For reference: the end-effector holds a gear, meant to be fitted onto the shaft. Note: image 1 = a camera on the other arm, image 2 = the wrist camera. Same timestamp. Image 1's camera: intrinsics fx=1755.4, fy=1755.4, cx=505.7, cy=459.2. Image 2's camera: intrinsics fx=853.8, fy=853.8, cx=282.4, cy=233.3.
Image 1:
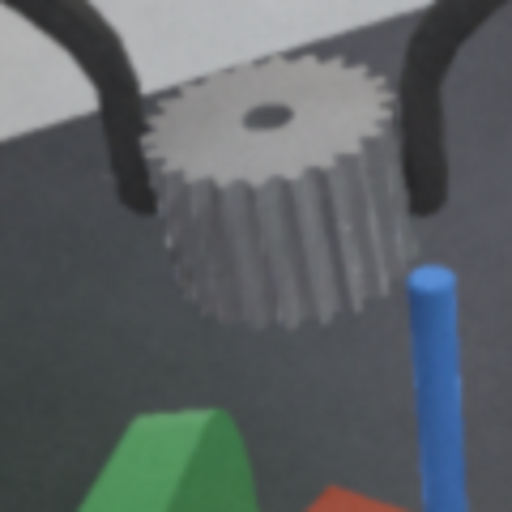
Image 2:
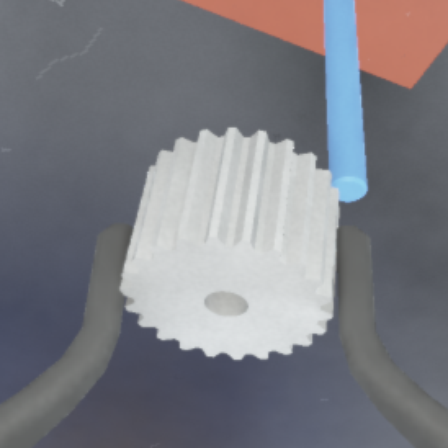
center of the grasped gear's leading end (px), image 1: (298,258)
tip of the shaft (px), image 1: (430,277)
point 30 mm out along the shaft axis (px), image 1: (417,67)
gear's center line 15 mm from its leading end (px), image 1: (276,156)
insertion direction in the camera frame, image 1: [0.02, 0.75, 0.66]
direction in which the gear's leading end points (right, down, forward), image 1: [0.10, 0.75, 0.65]
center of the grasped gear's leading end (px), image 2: (243,197)
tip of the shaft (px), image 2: (348,191)
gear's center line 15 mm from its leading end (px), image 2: (231,273)
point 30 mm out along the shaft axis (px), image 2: (356,353)
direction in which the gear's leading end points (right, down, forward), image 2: [0.09, -0.77, 0.63]
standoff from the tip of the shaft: 2 mm
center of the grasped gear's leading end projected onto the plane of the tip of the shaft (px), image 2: (243,187)
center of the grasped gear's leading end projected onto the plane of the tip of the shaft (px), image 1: (299,272)
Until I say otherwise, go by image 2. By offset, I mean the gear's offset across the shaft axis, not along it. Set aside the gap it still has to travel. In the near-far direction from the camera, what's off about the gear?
It's too near the camera.
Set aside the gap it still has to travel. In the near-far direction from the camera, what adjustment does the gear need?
Move it farther from the camera.
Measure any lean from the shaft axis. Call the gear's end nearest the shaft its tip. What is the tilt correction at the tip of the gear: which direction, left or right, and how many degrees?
Left, 5°
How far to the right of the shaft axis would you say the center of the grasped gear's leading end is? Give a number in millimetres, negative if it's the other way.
-17
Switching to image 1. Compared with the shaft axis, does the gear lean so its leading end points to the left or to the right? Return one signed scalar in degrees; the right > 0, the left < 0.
4
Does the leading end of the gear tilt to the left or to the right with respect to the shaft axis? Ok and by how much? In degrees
right, 4 degrees
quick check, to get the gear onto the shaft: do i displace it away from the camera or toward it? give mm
toward the camera, 3 mm
